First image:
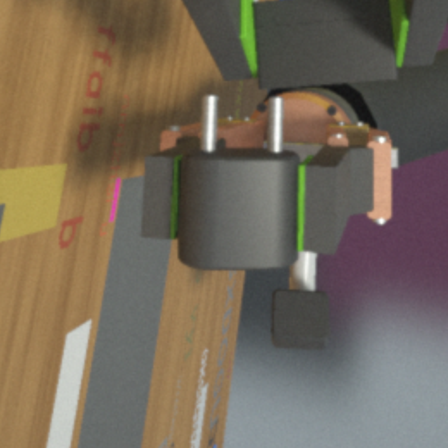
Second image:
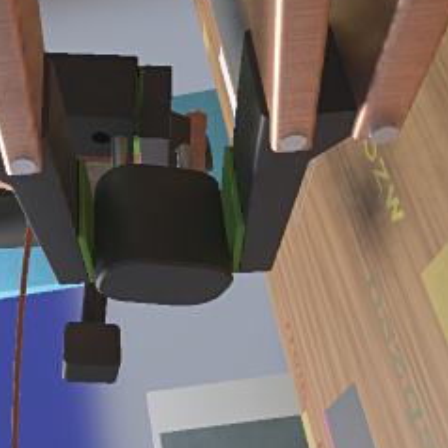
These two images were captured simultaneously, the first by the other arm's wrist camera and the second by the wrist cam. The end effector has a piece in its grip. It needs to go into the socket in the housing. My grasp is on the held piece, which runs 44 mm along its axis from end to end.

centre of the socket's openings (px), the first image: (327, 84)
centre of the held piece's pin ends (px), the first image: (243, 95)
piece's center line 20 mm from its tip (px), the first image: (240, 167)
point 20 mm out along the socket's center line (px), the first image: (334, 157)
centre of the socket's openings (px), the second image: (67, 136)
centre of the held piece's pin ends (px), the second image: (151, 143)
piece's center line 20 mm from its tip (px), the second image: (157, 203)
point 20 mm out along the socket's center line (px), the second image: (59, 194)
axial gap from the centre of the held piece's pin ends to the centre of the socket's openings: 1 mm
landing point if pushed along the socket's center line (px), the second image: (152, 139)
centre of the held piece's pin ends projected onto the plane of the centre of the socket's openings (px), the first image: (242, 90)
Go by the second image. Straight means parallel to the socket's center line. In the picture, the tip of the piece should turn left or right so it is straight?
right
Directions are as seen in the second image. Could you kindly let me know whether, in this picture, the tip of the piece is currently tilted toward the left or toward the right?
The tip is tilted toward the left.
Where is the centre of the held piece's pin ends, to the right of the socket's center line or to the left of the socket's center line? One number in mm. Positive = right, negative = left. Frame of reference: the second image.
24
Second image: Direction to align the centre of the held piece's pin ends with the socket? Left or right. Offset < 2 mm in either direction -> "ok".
left
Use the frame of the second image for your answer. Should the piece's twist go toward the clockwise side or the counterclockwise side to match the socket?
counterclockwise
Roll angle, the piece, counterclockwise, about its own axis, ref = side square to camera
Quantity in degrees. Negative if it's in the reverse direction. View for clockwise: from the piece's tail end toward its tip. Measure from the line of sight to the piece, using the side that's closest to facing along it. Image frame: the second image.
-20
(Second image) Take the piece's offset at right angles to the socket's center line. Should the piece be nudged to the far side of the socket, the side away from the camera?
Yes
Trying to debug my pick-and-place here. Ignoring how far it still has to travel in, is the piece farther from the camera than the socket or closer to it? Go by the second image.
Closer
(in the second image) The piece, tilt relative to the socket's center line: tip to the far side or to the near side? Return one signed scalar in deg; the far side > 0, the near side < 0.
1
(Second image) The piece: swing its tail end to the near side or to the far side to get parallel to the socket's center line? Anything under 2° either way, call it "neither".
neither
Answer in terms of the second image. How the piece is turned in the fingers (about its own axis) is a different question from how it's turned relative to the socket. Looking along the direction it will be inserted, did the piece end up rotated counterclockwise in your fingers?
No
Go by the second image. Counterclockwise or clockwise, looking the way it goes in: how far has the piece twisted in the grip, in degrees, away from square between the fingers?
clockwise, 20 degrees
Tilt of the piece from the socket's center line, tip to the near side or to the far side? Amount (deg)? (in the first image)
near side, 1°
